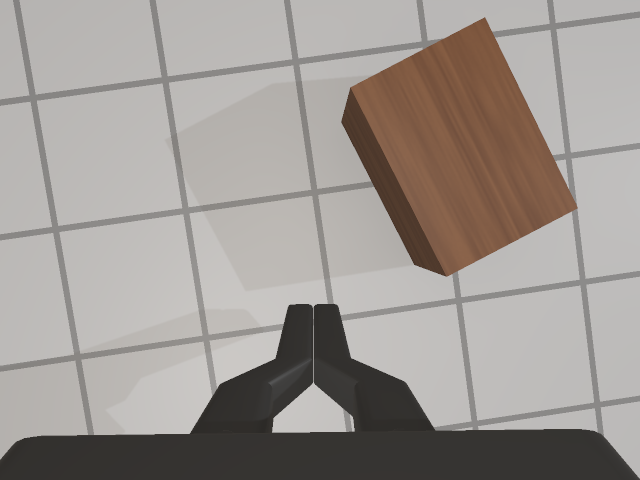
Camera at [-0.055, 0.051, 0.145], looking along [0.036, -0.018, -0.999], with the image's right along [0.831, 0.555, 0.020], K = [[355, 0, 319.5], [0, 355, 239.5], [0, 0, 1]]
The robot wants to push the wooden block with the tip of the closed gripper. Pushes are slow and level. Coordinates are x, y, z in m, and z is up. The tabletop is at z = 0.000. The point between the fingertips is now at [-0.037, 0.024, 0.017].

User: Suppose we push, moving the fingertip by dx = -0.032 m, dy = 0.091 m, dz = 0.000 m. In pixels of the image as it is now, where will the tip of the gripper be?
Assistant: [380, 57]

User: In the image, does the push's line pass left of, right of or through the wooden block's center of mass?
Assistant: Left of it

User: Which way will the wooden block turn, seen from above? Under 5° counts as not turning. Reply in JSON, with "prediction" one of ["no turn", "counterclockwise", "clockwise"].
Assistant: {"prediction": "clockwise"}
